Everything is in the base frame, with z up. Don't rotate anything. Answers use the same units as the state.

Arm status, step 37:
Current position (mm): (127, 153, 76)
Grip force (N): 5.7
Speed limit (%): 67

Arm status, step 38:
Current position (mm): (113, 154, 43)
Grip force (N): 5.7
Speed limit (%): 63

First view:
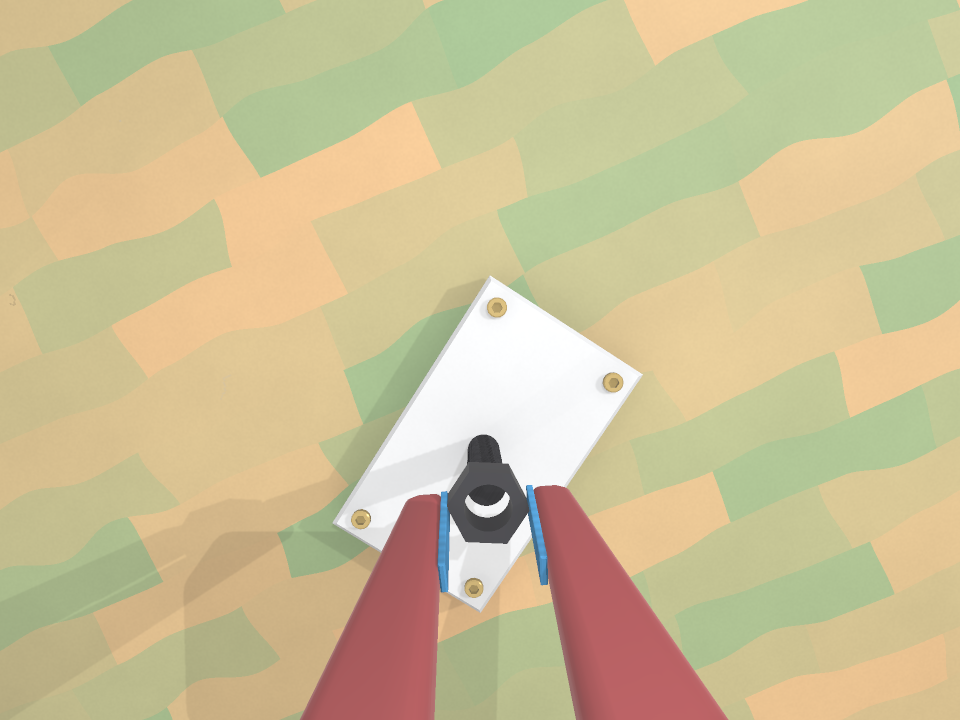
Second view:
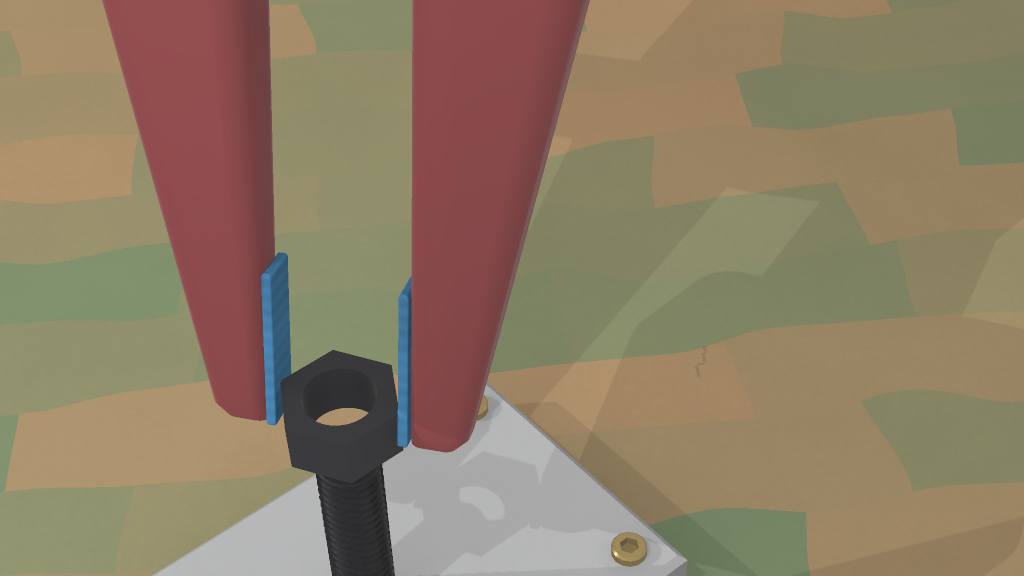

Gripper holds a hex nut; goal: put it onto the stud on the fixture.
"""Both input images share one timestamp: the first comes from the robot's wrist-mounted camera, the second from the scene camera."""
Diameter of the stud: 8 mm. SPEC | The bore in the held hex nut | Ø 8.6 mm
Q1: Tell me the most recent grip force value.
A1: 5.7 N
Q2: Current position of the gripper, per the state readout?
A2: (113, 154, 43)
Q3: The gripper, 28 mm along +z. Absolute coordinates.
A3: (113, 154, 71)
